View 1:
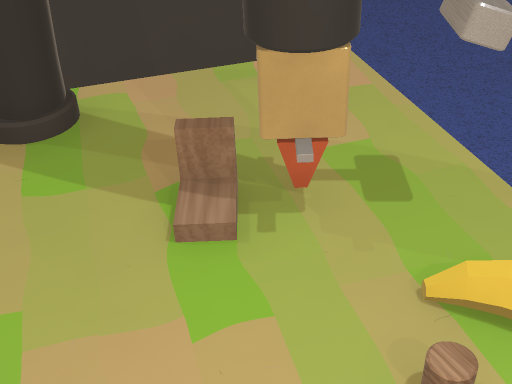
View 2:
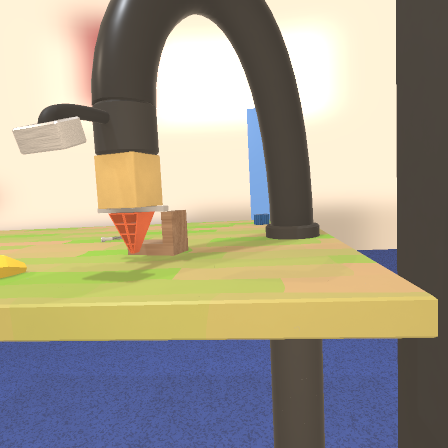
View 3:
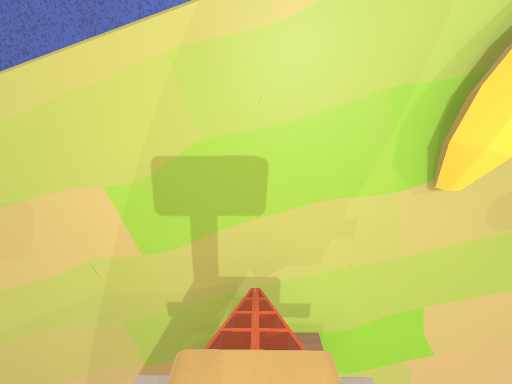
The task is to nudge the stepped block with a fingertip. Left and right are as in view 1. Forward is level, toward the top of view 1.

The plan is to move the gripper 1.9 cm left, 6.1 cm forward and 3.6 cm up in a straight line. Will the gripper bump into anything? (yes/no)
no
